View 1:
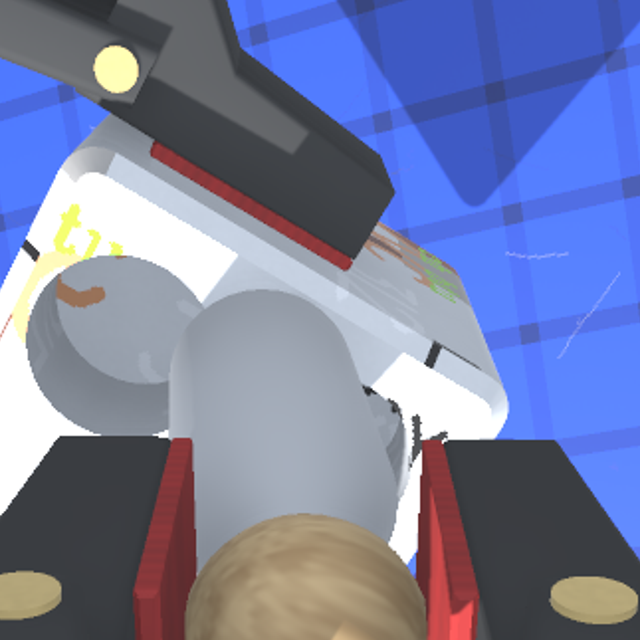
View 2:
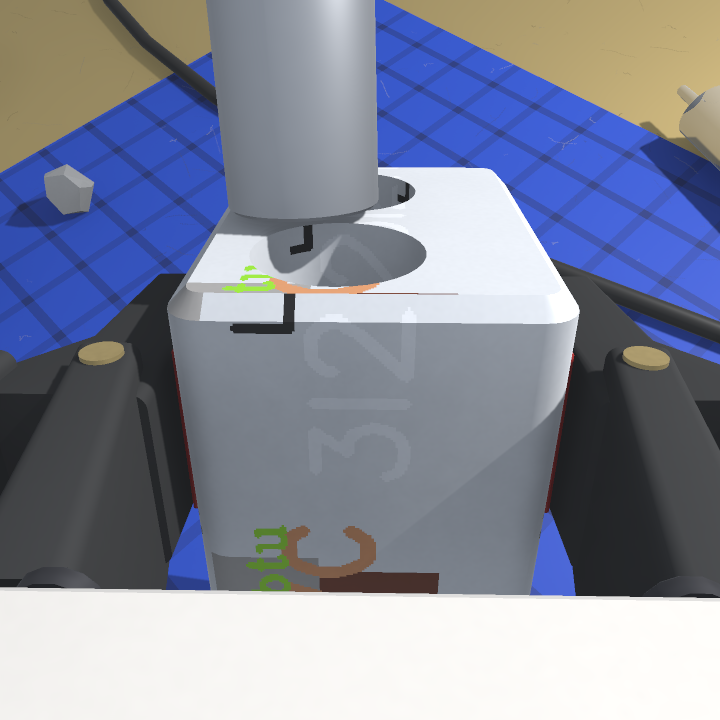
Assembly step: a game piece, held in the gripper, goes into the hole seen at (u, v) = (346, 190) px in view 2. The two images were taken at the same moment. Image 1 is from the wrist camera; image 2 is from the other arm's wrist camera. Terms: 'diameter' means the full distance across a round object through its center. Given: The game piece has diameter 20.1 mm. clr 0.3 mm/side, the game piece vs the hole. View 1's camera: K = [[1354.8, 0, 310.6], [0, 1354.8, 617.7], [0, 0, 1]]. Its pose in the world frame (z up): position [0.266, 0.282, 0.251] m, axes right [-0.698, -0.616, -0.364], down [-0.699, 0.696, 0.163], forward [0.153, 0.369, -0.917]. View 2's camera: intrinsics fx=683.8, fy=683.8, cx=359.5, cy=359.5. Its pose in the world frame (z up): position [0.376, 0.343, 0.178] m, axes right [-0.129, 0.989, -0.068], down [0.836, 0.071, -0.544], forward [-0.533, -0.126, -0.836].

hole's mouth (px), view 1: (321, 462)
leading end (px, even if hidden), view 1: (261, 379)
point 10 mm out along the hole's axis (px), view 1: (321, 496)
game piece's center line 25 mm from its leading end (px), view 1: (276, 467)
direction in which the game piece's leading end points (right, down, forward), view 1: [-0.09, -0.48, 0.87]
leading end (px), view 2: (304, 205)
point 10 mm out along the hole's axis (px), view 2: (345, 120)
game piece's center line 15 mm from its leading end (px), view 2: (296, 85)
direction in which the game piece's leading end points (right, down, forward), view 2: [0.03, 0.91, 0.42]
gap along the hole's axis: 1.0 mm
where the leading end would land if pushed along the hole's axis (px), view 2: (304, 212)
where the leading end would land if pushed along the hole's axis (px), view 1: (261, 376)
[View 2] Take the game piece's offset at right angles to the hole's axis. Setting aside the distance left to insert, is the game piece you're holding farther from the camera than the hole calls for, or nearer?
Nearer
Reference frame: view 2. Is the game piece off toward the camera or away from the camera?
toward the camera
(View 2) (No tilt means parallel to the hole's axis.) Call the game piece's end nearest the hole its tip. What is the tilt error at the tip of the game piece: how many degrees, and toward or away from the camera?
5.0° toward the camera
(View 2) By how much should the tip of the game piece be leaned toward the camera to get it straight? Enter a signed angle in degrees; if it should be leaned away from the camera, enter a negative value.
-5.0°
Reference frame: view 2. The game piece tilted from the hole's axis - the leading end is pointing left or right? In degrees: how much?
1.4 deg right
